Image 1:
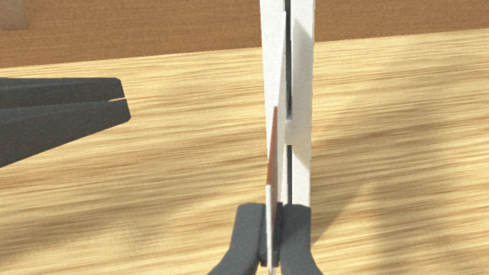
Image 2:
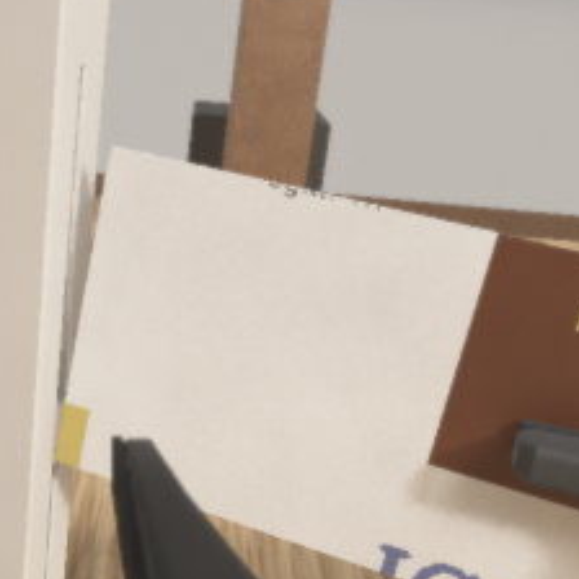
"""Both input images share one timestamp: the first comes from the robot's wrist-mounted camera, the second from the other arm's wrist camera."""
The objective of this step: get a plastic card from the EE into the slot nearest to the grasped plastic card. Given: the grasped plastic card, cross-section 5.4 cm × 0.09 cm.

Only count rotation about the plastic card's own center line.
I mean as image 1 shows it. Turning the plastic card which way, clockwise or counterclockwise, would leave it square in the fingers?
Counterclockwise
